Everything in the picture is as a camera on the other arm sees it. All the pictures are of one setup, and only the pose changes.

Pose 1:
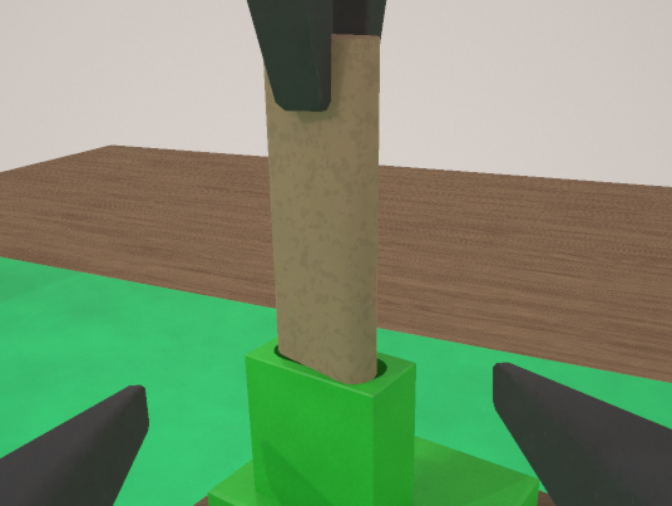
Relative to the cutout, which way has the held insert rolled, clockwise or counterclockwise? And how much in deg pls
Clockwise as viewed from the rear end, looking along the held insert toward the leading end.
Clockwise, 9°
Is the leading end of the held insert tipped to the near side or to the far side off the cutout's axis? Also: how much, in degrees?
Far side, 2°
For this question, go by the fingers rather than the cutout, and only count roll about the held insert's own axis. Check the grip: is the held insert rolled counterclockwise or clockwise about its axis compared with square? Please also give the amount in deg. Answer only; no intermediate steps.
Clockwise, 12°
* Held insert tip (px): (325, 359)

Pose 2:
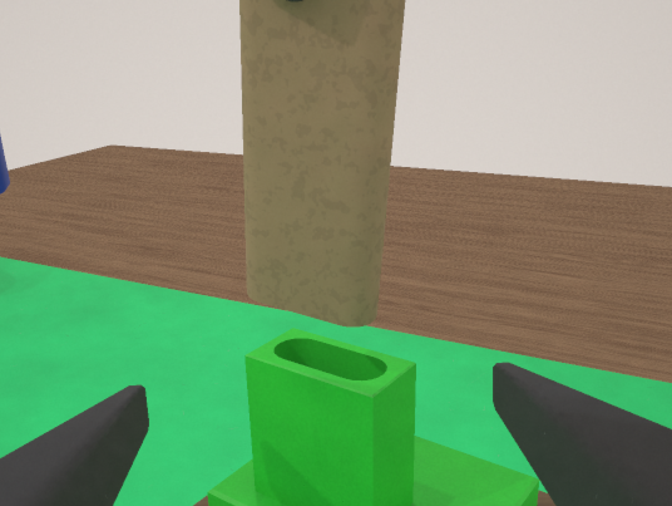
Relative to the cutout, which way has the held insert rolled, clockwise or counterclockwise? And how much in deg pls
Counterclockwise, 11°
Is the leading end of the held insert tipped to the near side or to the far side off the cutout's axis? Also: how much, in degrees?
Far side, 10°
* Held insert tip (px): (310, 301)

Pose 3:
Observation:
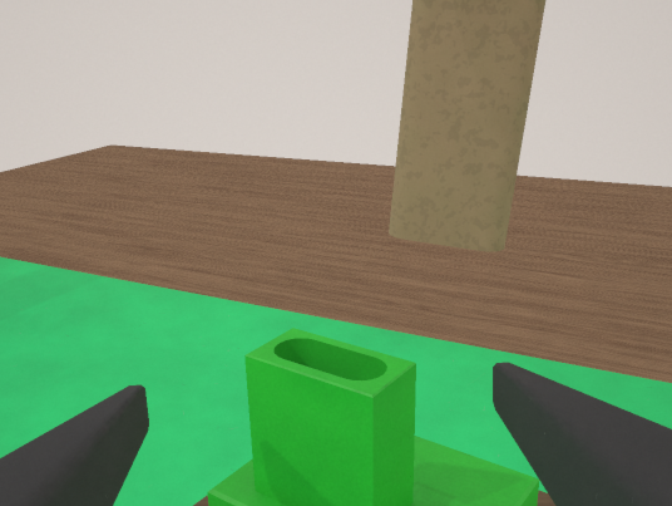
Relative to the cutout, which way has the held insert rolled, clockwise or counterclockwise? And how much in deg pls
Counterclockwise, 18°
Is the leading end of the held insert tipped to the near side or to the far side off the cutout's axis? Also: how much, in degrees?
Near side, 1°
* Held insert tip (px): (445, 239)

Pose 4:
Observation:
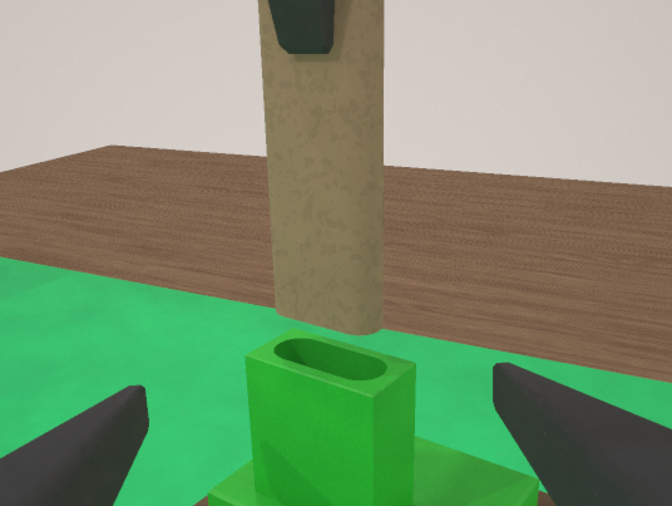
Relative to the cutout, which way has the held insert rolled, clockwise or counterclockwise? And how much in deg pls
0°
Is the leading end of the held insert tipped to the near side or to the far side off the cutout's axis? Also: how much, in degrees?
0°
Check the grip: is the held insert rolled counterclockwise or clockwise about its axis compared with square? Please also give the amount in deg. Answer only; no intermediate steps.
0°
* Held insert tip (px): (327, 317)

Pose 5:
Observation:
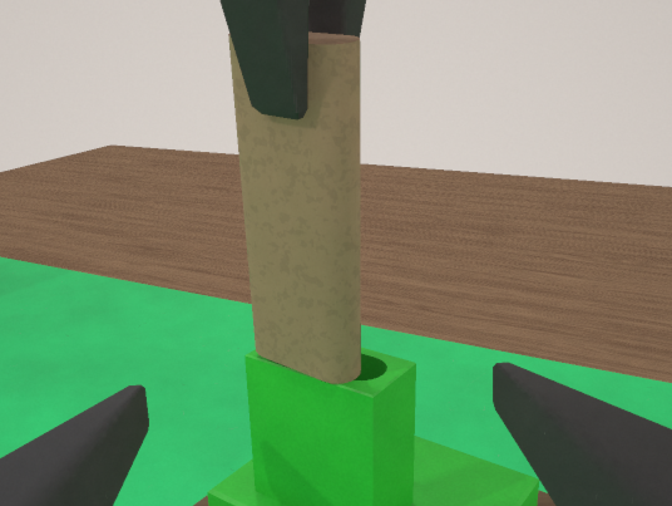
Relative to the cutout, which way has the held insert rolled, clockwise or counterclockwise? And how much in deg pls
0°
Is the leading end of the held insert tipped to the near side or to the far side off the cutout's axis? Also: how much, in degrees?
Far side, 7°
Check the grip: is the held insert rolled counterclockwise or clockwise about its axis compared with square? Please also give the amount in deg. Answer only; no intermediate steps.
0°
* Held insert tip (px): (306, 358)

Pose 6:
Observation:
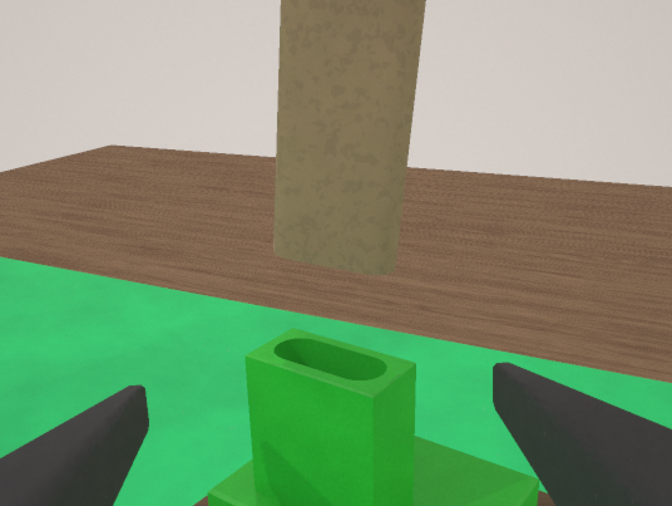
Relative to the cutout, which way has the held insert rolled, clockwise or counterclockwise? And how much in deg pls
Counterclockwise, 17°
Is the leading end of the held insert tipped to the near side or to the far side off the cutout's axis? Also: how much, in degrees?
Far side, 5°
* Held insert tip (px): (333, 258)
